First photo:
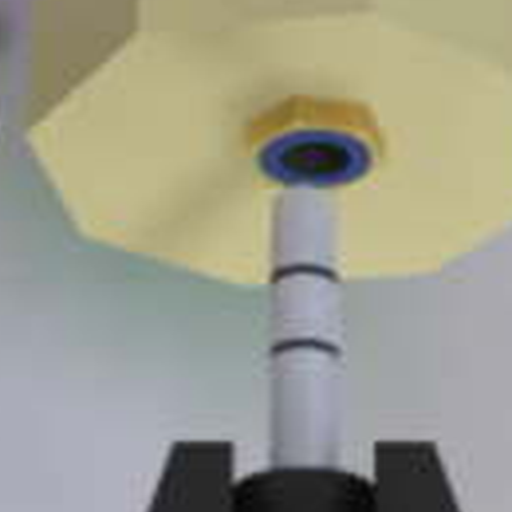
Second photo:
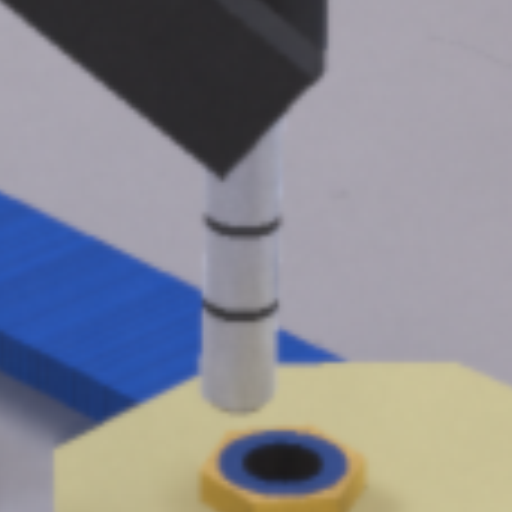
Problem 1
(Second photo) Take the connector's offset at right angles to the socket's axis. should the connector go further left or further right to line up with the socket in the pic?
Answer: further right

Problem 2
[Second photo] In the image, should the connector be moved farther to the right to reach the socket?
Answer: Yes

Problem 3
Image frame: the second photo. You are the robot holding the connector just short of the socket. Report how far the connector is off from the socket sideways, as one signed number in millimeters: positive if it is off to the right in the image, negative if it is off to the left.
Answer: -4.0 mm

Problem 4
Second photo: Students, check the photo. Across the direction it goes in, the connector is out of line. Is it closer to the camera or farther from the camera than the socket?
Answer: Closer

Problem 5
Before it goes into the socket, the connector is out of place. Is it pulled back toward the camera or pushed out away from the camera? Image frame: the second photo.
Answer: Pulled back

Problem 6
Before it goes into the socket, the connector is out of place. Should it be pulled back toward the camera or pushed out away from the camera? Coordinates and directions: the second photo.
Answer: Pushed out
